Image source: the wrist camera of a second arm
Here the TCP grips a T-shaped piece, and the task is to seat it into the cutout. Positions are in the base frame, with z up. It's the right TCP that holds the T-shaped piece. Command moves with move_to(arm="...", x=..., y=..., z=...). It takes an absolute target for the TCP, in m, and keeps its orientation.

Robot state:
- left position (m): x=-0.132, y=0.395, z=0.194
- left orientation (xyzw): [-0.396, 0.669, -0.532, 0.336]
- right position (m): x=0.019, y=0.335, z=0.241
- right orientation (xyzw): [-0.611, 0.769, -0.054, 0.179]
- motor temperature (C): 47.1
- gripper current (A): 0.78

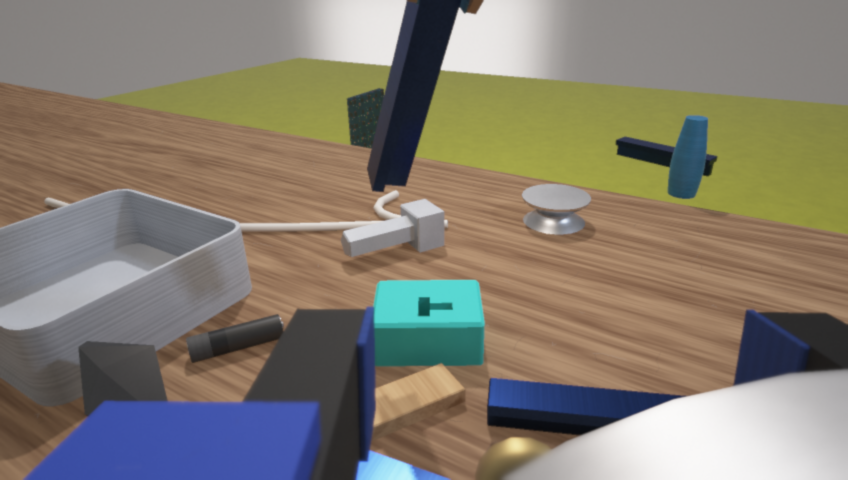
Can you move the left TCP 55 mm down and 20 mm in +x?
move_to(arm="left", x=-0.112, y=0.395, z=0.139)
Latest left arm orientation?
[-0.396, 0.669, -0.532, 0.336]
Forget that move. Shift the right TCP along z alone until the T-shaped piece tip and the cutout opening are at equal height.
move_to(arm="right", x=0.019, y=0.335, z=0.173)
